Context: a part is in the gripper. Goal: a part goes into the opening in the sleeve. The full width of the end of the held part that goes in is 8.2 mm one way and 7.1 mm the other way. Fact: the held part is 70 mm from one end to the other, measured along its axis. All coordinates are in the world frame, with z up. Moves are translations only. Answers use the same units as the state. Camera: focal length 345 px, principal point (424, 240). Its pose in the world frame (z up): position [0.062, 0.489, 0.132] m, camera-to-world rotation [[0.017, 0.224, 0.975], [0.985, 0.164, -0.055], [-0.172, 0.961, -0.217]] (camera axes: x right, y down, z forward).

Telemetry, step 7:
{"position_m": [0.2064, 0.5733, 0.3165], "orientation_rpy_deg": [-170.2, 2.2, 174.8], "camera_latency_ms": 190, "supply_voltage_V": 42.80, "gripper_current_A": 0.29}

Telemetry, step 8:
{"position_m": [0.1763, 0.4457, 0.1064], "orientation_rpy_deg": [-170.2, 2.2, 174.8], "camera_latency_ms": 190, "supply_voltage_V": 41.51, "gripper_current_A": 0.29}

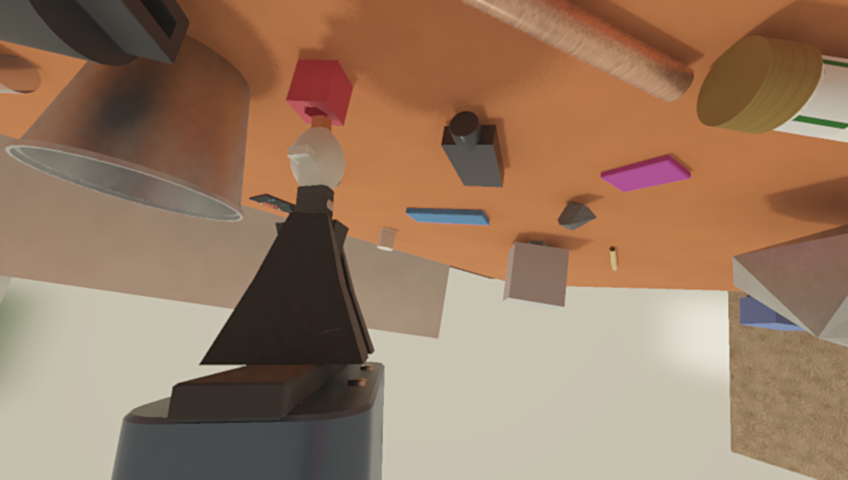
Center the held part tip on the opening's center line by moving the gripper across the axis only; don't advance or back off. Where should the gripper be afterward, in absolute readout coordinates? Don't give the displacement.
[0.1766, 0.4426, 0.1064]
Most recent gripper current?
0.29 A
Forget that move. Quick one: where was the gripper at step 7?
[0.2064, 0.5733, 0.3165]
